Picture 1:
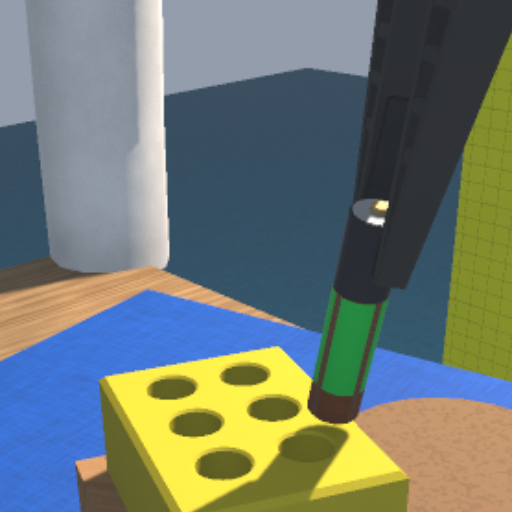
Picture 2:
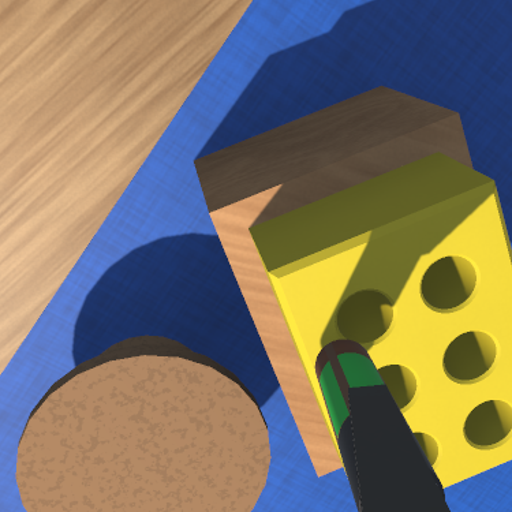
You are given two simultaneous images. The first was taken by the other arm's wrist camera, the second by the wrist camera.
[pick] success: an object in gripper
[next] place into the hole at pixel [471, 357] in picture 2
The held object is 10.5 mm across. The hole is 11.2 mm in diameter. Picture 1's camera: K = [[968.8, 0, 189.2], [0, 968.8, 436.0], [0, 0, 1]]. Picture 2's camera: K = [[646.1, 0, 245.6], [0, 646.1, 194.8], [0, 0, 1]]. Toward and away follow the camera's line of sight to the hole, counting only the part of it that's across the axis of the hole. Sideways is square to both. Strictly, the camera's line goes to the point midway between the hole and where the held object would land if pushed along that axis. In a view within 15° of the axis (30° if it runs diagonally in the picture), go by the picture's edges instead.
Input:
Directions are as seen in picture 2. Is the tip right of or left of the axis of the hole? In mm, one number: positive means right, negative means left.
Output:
-20.9
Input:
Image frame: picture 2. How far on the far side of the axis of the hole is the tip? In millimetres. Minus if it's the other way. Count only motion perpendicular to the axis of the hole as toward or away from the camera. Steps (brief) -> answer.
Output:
Picture 2: tip at (342, 365), hole at (471, 357)
Picture 1: tip at (332, 409), hole at (195, 422)
Let g be the gap along the axis, d the offset away from picture 2's camera, and s the offset to the right in picture 2
s ≈ -20.9 mm
In picture 2 it looks -13.2 mm out along the axis: 0.65 g + 0.75 d + 0.09 s = -13.2
In picture 1 it looks 1.5 mm out along the axis: 0.87 g + 0.41 d - 0.26 s = 1.5
Solving: g = 4.4 mm, d = -18.9 mm
Final answer: -18.9
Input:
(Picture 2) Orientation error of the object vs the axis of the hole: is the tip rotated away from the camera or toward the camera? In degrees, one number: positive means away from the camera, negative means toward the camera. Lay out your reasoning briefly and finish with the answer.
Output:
Tip at (342, 365)
10 mm back along its center line: (352, 387)
If it were straight, that would be at (359, 396)
The difference has a component of 11.1 px toward the camera
At about 4.92 px/mm, that's 11.1 / 4.92 = 2.3 mm
Its rear end leans asin(2.3 / 10) = 13° that way, so its tip points away from the camera
Final answer: 13
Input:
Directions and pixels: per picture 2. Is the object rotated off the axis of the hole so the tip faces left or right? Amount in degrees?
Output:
0°
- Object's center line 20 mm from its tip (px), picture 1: (352, 327)
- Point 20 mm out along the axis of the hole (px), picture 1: (191, 334)
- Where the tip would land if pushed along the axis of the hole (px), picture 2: (336, 353)
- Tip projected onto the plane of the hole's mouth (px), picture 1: (331, 428)
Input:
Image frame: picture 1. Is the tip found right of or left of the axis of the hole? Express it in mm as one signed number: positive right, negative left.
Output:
28.2
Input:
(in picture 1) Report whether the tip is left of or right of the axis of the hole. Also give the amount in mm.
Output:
28.2 mm right
